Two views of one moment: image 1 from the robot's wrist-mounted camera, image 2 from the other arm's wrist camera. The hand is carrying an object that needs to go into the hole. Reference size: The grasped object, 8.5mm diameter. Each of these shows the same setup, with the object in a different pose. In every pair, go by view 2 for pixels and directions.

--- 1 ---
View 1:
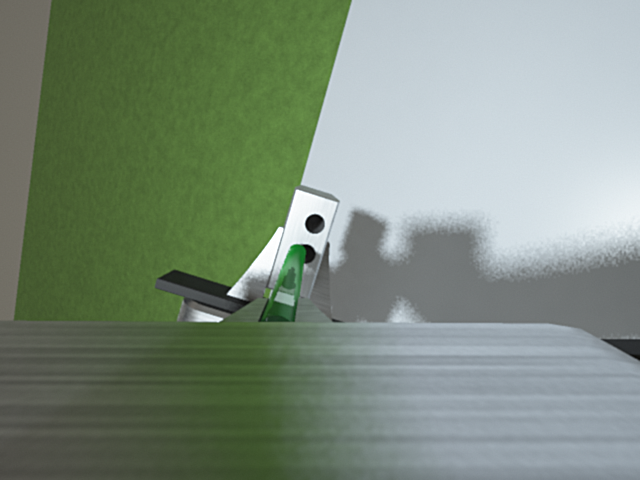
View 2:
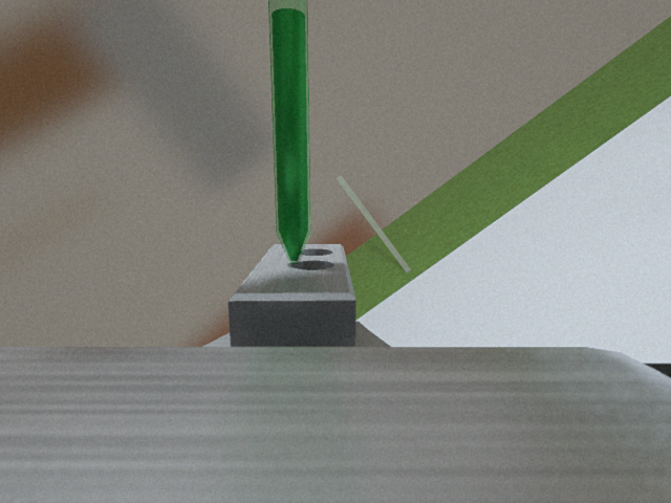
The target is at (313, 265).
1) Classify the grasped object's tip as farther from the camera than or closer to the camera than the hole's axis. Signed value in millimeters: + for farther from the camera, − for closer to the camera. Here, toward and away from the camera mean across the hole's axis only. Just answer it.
1.5
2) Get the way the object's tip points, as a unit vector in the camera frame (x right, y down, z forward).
[0.00, 0.98, 0.19]

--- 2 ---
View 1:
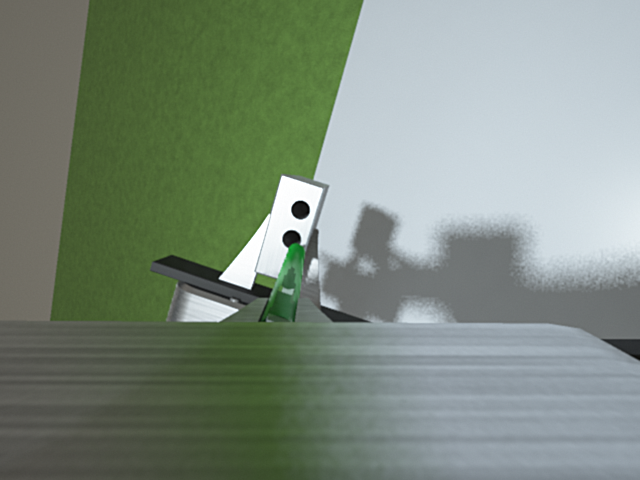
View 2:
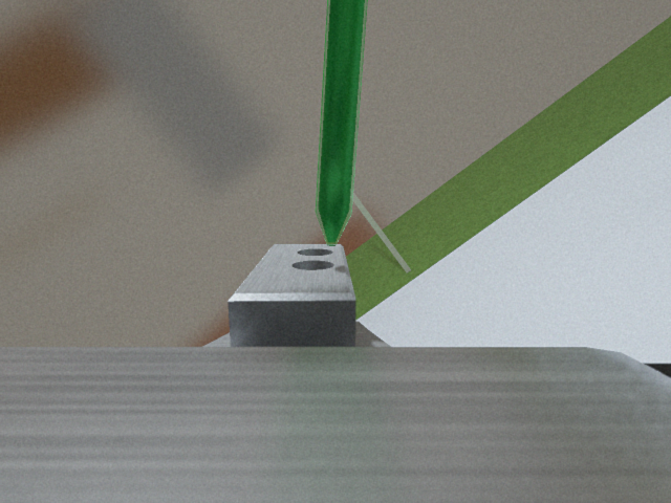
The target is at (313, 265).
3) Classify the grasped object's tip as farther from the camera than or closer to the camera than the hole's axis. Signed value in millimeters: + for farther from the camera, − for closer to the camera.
-3.0
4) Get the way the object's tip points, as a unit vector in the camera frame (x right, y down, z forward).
[-0.07, 0.98, 0.17]

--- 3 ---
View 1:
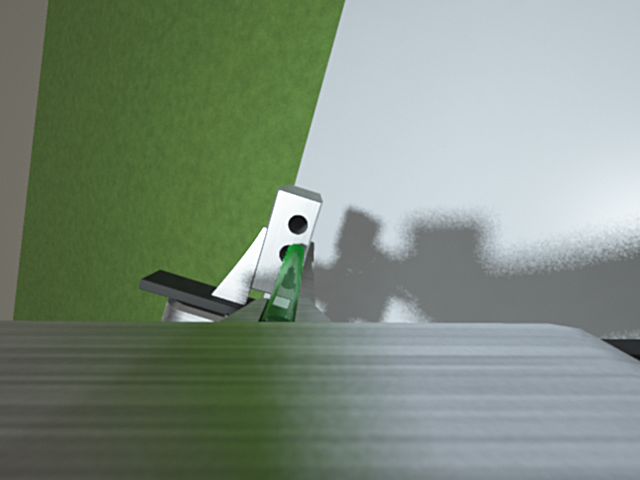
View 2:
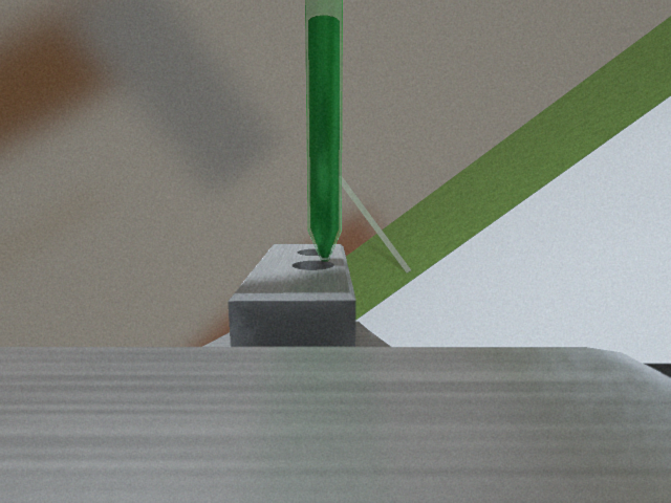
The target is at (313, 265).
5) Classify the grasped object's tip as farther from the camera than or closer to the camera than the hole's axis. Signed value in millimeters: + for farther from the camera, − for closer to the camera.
4.0
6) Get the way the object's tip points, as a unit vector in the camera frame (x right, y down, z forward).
[0.00, 0.98, 0.19]

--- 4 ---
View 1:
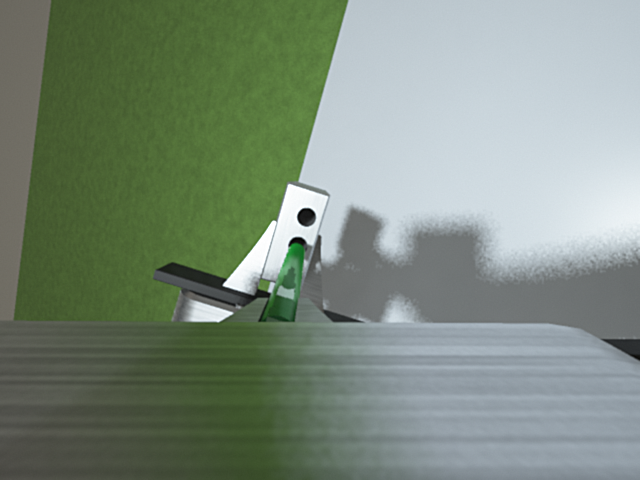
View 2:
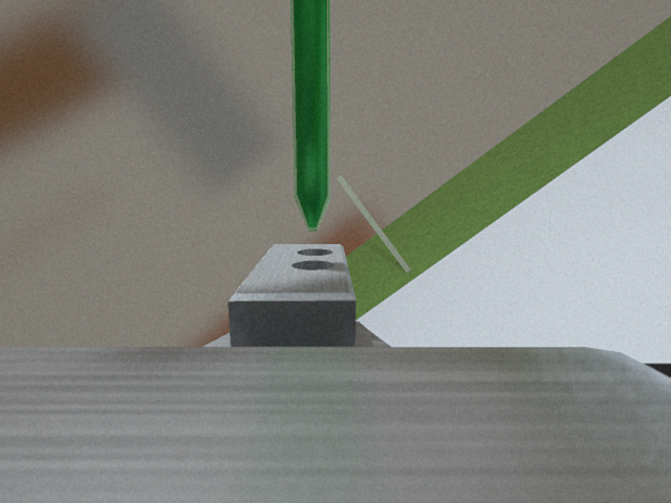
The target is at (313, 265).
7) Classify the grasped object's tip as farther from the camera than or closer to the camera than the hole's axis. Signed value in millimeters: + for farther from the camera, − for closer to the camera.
0.0
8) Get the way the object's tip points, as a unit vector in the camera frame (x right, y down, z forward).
[0.00, 0.98, 0.19]

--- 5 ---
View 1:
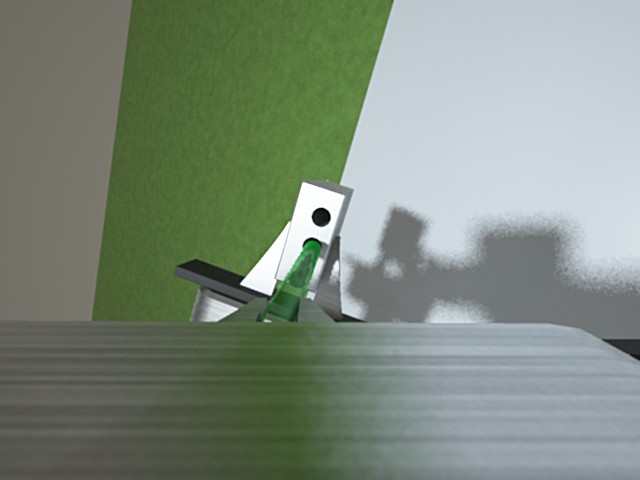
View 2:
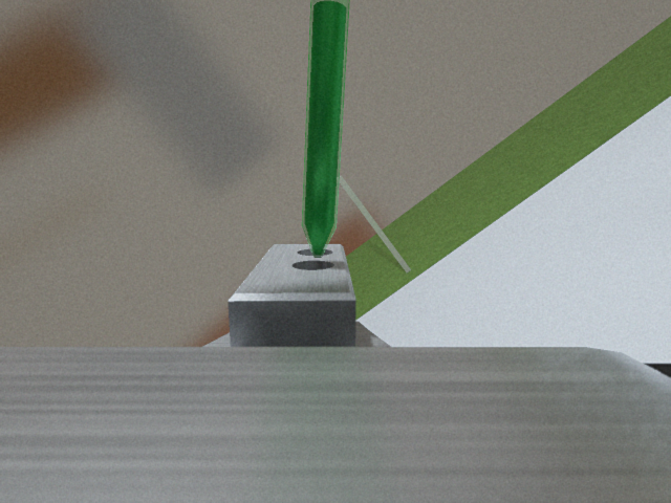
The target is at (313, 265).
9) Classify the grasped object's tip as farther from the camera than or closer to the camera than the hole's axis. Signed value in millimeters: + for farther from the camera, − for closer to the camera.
1.1
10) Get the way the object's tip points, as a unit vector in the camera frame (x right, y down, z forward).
[-0.06, 0.98, 0.19]

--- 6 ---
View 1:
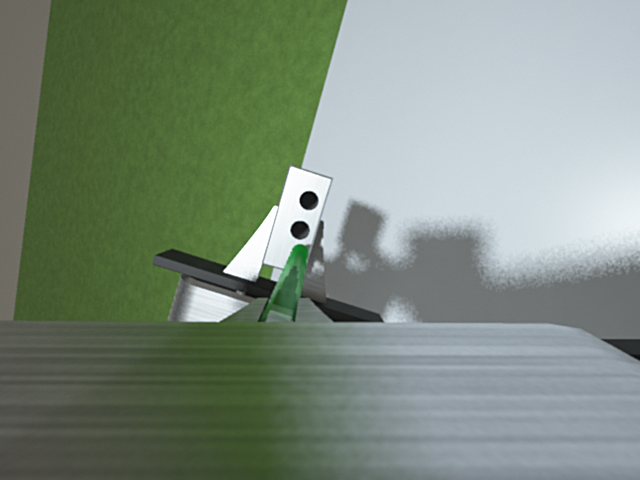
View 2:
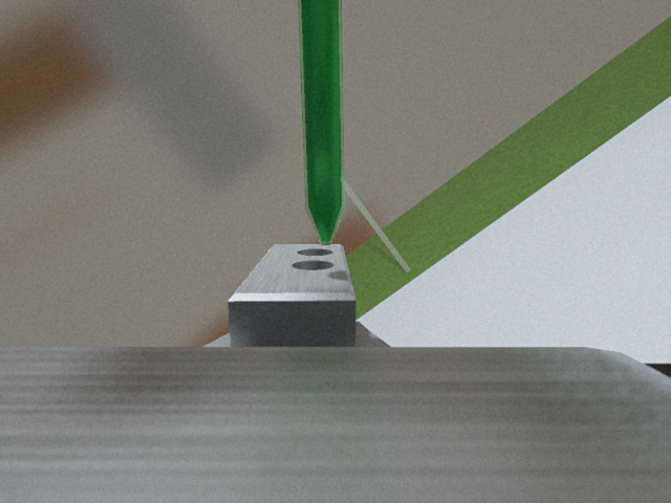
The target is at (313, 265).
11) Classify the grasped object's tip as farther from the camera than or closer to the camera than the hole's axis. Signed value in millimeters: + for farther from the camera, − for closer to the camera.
-8.4
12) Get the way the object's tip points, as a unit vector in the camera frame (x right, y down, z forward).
[0.02, 0.98, 0.20]
